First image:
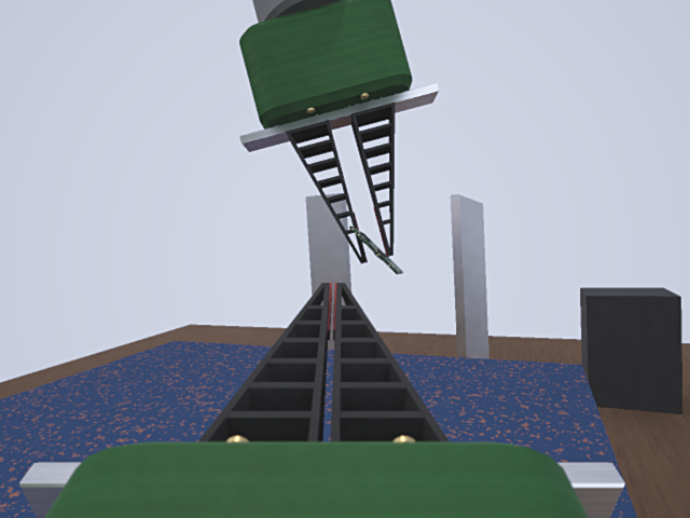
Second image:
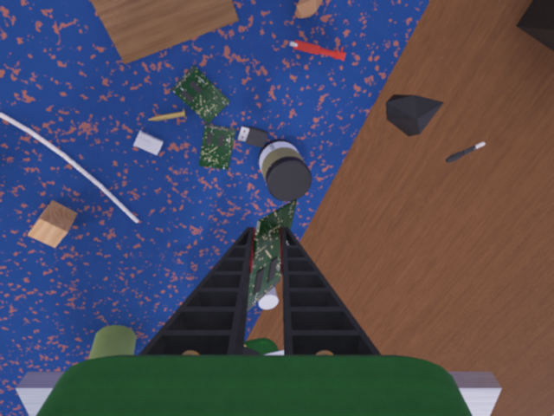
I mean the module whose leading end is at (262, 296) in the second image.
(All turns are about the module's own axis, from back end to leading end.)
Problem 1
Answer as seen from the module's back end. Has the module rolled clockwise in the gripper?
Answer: yes
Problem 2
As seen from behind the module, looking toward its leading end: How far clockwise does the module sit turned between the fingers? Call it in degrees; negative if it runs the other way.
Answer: 30
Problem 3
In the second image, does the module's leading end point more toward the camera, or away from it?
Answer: away
